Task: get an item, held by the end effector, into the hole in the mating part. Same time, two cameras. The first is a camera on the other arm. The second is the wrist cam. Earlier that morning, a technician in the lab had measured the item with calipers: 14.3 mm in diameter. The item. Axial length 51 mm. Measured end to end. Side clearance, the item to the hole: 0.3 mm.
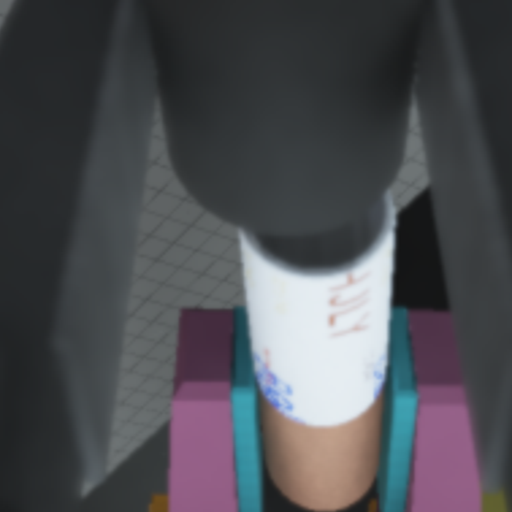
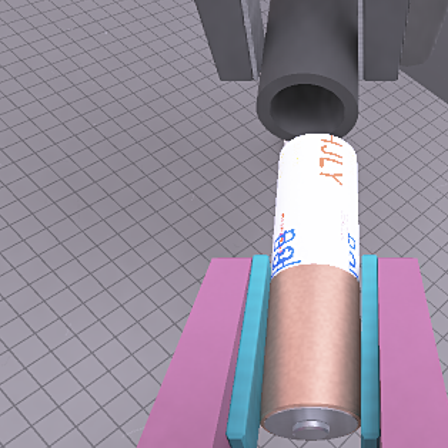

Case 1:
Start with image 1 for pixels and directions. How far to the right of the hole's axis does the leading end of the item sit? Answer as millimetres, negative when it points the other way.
2.6

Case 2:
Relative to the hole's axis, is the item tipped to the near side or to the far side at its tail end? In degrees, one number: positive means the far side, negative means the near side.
-3

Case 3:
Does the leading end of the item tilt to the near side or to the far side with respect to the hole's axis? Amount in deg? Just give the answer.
far side, 3°

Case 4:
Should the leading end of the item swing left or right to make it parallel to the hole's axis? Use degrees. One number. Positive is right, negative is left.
1

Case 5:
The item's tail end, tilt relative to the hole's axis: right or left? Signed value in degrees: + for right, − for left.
1

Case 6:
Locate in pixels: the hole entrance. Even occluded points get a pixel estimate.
[285, 126]

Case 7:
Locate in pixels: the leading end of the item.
[315, 205]

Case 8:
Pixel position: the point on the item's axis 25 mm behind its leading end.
[318, 344]

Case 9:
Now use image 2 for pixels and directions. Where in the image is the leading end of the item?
[318, 159]

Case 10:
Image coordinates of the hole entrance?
[307, 111]

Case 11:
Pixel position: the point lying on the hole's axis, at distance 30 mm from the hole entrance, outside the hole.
[298, 240]

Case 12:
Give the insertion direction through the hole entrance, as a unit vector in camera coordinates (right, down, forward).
[0.00, -0.82, 0.57]

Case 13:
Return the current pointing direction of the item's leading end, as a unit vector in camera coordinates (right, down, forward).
[-0.02, -0.80, 0.60]

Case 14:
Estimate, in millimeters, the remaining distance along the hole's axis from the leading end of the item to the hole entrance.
12.1 mm

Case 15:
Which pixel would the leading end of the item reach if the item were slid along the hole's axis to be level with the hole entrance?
[320, 112]

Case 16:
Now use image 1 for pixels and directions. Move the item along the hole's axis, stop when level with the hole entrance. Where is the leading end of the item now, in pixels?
[316, 125]
